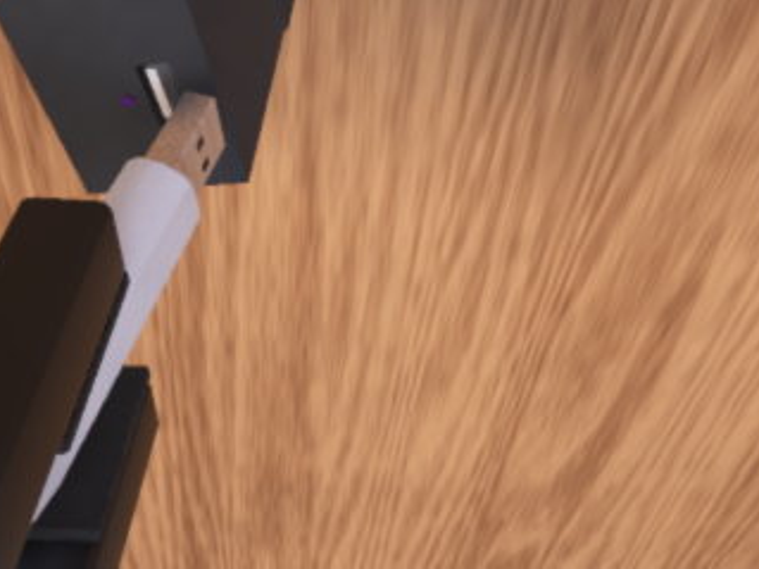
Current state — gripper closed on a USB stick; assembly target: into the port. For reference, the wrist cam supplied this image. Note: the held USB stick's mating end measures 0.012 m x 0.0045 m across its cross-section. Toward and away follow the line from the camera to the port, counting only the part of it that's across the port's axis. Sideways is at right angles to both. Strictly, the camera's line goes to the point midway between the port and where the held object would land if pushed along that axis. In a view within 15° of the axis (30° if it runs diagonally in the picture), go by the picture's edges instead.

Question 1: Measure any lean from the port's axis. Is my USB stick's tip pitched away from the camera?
No.
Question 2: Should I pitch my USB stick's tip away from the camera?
Yes.
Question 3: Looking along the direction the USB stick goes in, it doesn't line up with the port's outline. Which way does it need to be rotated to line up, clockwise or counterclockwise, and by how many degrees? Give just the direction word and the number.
counterclockwise 11
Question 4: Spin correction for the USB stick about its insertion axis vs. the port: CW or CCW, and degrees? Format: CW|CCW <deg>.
CCW 11
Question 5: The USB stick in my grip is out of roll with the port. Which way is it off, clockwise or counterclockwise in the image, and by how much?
Clockwise, by 11°.
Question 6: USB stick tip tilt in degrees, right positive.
10
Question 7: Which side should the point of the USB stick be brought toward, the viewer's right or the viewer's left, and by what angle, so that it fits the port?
The viewer's left, 10°
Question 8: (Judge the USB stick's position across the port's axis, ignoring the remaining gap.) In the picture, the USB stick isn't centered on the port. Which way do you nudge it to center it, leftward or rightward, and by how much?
Leftward, 6.5 mm
